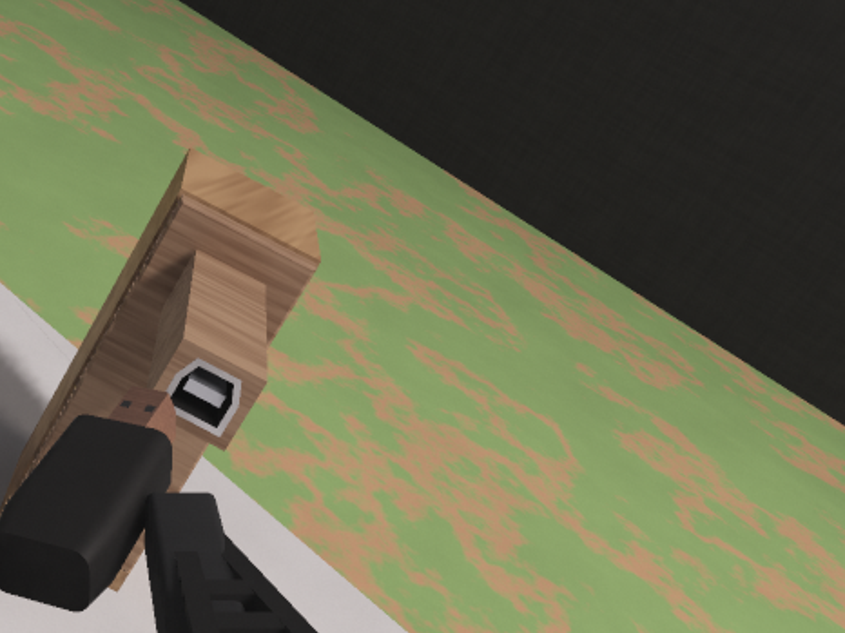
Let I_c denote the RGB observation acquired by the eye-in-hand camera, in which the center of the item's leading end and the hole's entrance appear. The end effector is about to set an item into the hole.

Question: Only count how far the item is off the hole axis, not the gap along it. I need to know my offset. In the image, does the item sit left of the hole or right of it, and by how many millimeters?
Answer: Left of it, 8 mm
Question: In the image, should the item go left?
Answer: No
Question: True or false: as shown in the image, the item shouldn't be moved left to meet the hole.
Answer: True
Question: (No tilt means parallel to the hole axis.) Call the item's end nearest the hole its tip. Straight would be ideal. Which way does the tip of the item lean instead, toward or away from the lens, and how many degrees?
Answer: Toward the lens, 4°
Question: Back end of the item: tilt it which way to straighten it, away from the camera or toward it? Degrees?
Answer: Toward the camera, 4°
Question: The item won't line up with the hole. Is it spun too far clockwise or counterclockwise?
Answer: It's spun 26° too far counterclockwise.
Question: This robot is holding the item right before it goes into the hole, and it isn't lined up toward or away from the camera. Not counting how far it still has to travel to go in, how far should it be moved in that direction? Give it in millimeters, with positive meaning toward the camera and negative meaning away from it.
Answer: -2 mm
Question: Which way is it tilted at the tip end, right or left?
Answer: right
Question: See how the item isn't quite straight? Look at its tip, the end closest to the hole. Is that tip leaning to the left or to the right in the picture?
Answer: Right
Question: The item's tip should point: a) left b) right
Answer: a
